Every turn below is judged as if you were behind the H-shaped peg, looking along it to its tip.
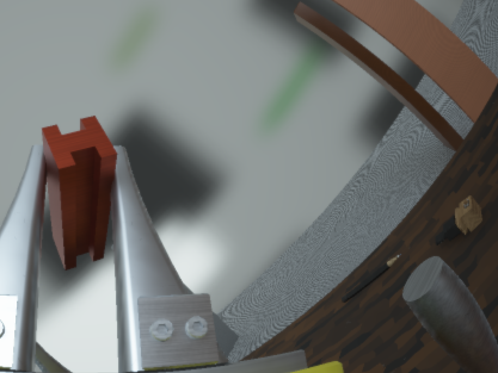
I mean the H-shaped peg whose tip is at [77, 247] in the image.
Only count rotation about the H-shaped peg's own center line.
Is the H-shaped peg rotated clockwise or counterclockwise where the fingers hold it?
Counterclockwise
